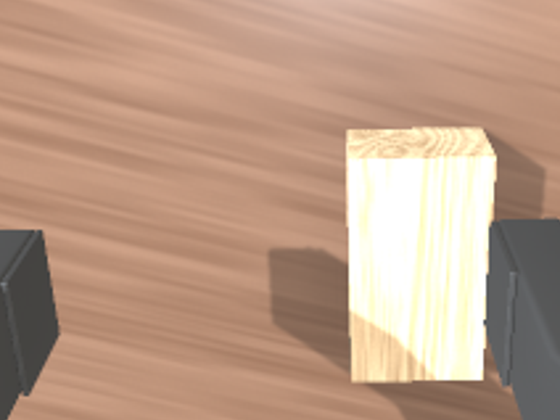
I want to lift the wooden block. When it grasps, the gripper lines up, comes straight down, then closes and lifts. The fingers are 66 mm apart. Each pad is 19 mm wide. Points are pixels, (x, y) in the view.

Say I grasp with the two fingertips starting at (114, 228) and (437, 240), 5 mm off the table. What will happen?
A finger hits the wooden block on the way in.
